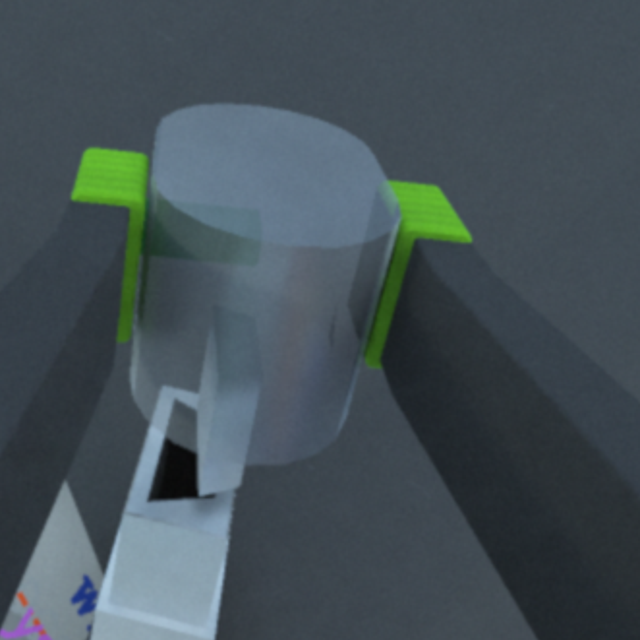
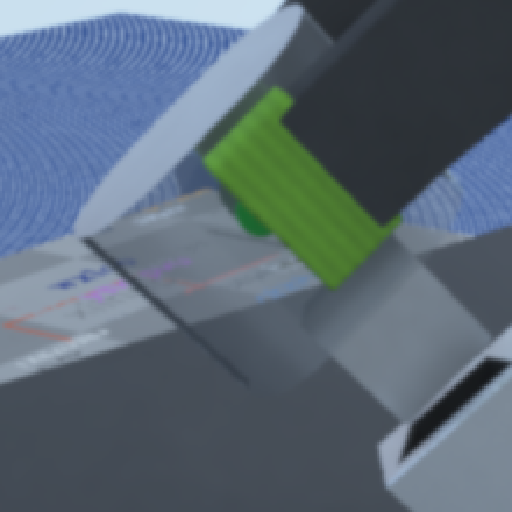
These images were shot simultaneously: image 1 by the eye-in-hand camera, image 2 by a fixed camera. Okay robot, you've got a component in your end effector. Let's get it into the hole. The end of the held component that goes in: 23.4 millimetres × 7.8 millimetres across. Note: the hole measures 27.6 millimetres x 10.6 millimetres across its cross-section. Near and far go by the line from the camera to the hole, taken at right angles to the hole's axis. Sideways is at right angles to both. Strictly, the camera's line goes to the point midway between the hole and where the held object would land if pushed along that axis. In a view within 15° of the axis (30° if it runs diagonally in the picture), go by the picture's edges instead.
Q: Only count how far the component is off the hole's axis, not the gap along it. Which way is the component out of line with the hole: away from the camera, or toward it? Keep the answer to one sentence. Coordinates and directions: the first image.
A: It is out of line toward the camera.

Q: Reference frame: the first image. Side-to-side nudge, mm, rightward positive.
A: -4.9 mm

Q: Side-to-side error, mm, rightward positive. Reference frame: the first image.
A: 4.9 mm

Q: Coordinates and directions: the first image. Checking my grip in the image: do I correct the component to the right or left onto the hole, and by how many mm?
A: Left, 4.9 mm

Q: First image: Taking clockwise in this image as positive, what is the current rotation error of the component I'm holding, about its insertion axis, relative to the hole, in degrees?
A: -9.4°

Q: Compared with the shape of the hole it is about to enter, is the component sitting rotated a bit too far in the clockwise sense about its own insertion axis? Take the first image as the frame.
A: No

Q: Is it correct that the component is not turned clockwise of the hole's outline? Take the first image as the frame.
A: Yes

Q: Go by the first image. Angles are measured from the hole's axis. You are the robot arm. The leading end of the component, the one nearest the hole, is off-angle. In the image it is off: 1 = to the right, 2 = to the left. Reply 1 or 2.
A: 1

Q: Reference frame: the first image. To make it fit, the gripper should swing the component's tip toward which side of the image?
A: Left

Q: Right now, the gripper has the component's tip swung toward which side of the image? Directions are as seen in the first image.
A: Right
